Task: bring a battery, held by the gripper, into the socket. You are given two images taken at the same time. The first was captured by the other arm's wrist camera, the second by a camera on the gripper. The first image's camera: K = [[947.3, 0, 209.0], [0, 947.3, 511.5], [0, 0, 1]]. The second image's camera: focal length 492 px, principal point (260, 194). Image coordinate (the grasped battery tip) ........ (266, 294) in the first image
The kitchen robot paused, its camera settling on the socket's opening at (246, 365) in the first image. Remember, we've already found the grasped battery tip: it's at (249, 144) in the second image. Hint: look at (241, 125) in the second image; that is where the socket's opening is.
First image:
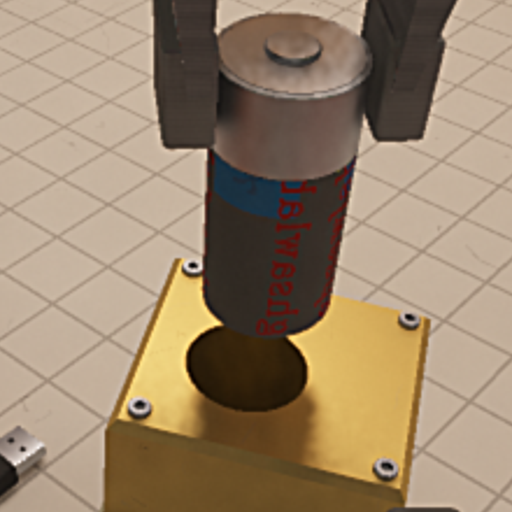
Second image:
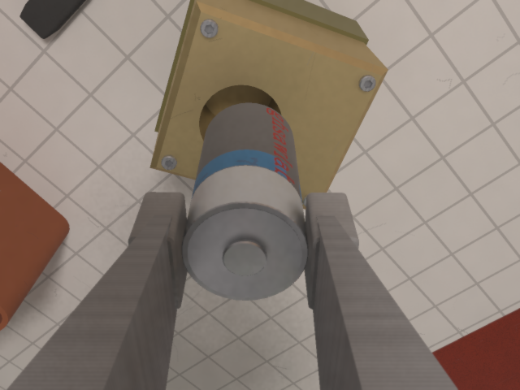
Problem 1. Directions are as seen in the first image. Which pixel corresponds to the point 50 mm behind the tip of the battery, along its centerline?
(292, 52)

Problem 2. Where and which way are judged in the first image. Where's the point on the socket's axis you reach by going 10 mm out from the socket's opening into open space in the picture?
(253, 331)

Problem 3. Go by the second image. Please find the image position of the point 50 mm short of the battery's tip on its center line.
(244, 255)

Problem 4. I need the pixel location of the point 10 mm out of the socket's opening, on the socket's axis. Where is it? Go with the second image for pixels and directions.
(242, 138)

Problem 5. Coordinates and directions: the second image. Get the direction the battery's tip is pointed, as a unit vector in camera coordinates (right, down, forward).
[0.00, -0.54, 0.84]

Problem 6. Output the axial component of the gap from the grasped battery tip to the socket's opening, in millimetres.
18 mm

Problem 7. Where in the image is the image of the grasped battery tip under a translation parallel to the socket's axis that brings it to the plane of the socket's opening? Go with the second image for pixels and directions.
(246, 119)

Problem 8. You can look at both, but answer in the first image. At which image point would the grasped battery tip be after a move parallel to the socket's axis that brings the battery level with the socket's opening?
(253, 358)

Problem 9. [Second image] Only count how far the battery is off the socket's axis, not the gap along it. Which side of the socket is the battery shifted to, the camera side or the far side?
The camera side, 2 mm.

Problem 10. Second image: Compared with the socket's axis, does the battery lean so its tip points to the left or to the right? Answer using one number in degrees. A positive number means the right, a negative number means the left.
+4

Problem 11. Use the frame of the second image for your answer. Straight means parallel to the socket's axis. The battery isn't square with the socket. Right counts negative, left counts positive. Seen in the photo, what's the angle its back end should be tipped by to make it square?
-4°

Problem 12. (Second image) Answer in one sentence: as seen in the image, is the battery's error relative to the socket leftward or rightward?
Its error is rightward.

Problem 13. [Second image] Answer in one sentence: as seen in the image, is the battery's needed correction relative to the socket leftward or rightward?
Its needed correction is leftward.

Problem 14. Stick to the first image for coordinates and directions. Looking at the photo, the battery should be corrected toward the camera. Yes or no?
Yes

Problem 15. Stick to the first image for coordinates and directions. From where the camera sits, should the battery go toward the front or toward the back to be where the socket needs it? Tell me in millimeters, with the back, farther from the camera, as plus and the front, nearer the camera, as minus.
-2 mm
